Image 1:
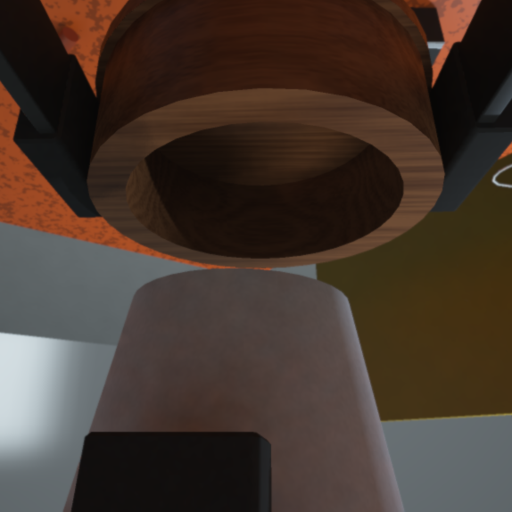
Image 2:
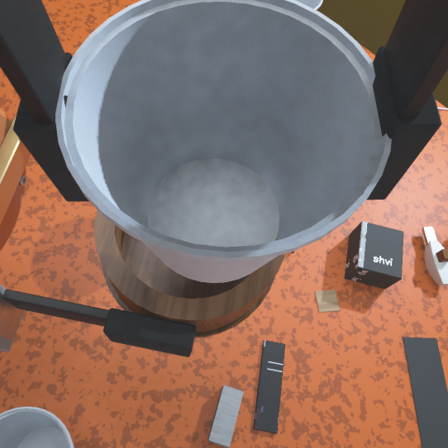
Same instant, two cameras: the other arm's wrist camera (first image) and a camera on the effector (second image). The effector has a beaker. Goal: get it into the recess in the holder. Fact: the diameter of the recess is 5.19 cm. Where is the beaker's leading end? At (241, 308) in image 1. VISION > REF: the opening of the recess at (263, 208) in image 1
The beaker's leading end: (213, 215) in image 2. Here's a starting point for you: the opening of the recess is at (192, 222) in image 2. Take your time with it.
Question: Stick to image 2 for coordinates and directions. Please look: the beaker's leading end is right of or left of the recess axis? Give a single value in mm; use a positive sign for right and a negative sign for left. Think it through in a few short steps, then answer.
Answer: Leading end at (213, 215), recess at (192, 222)
Gap along the axis ≈ 18.1 mm
Pushed straight in, it lands at (209, 238)
Its miss has a component of 18.7 px right
Scale that way ≈ 2.99 px/mm
Offset = 18.7 / 2.99 = 6.3 mm
=> +6.3

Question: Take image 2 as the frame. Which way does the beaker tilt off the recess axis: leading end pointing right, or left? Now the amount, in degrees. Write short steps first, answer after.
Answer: Leading end at (213, 215)
50 mm back along its center line: (224, 106)
If it were straight, that would be at (234, 104)
The difference has a component of 9.2 px left
At about 5.35 px/mm, that's 9.2 / 5.35 = 1.7 mm
Its tail end leans asin(1.7 / 50) = 2° that way, so its leading end points right
=> right, 2°

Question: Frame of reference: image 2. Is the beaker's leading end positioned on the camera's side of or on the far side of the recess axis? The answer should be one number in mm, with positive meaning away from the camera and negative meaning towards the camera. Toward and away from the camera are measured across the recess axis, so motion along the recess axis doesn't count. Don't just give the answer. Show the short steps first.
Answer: Image 2: leading end at (213, 215), recess at (192, 222)
Image 1: leading end at (241, 308), recess at (263, 208)
Let g be the gap along the axis, d the offset away from image 2's camera, and s the offset to the right in image 2
s ≈ 6.3 mm
In image 2 it looks 2.5 mm out along the axis: 0.41 g + 0.91 d - 0.05 s = 2.5
In image 1 it looks 19.0 mm out along the axis: 0.88 g - 0.03 d + 0.47 s = 19.0
Solving: g = 18.1 mm, d = -5.0 mm
=> -5.0

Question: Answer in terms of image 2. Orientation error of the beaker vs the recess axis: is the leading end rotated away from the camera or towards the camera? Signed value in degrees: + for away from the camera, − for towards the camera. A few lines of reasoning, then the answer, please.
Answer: If it were straight, the beaker would be seen about 25° from end-on
It's seen about 24° from end-on
Its tail end leans 25 - 24 = 1° towards the camera, so its leading end points away from the camera
=> +1
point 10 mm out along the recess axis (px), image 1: (263, 256)
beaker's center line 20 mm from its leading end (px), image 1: (237, 420)
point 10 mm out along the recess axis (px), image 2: (193, 209)
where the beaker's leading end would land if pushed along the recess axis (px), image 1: (241, 224)

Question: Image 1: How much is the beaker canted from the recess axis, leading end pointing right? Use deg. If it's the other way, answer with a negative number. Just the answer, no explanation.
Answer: +1

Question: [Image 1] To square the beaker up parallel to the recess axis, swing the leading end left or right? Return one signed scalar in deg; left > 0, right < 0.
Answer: +1
